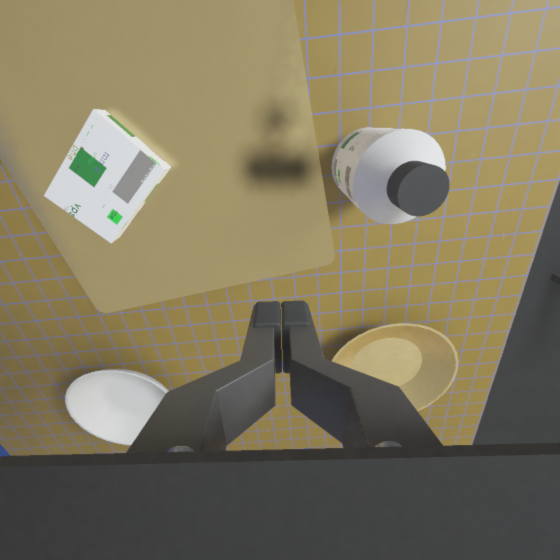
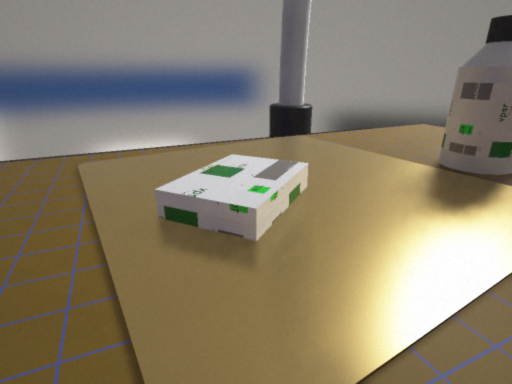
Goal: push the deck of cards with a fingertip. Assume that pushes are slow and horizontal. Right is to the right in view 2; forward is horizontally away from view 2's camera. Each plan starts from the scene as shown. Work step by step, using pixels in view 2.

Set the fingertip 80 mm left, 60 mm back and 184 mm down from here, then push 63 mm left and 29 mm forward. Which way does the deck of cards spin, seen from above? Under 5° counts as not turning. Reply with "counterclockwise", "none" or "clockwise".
Center of mass: (241, 187)
Path: (367, 207) to (257, 189)
The line of the push goes through the center of mass.
That leaves almost no lever to turn it.
Answer: none

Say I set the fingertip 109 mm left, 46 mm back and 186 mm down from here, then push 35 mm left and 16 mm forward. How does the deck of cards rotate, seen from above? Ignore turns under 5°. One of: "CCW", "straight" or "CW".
Center of mass: (241, 187)
Path: (312, 201) to (256, 192)
Looking along the push, its line passes 1 mm right of the center of mass.
That leaves almost no lever to turn it.
Answer: straight
